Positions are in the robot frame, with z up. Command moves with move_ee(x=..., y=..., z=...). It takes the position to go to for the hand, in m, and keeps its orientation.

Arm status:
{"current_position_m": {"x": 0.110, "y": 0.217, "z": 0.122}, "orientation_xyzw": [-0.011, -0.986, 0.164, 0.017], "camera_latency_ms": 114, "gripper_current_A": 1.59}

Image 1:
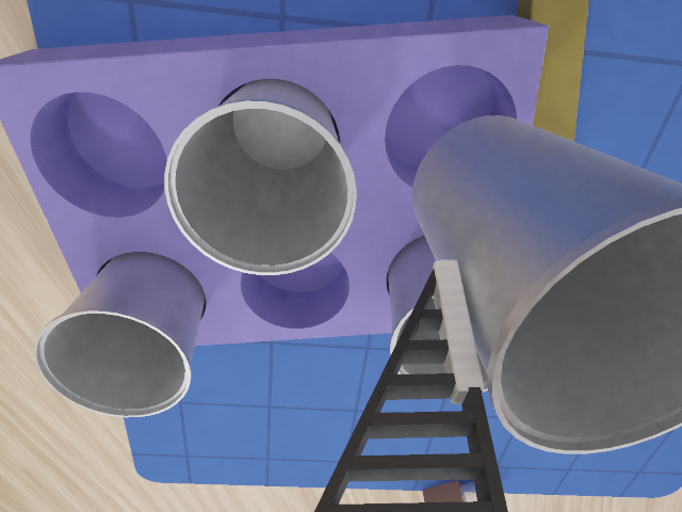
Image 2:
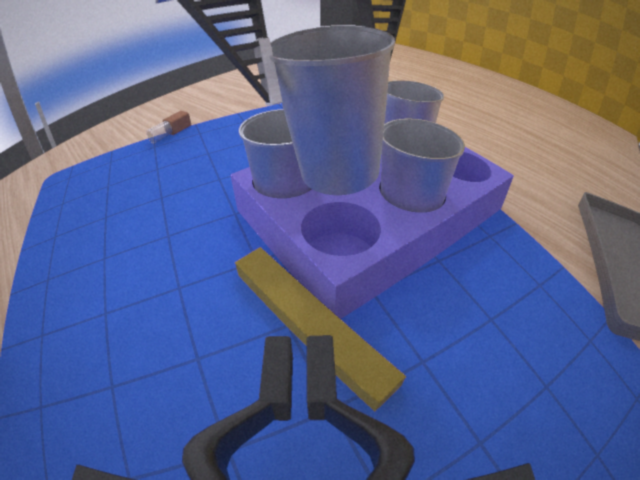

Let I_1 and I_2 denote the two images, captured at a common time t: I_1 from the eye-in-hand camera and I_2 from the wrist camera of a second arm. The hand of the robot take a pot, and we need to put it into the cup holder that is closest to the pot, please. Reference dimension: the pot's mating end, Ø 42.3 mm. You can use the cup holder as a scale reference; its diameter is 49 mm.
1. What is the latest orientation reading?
[-0.011, -0.986, 0.164, 0.017]
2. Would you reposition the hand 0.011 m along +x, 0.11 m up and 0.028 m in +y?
move_ee(x=0.121, y=0.245, z=0.232)
